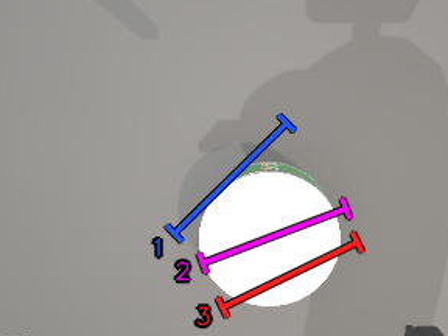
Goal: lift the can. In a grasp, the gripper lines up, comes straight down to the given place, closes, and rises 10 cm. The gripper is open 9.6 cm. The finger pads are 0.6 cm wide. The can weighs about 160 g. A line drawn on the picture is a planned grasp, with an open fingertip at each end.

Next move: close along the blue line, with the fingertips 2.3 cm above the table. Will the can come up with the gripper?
No.
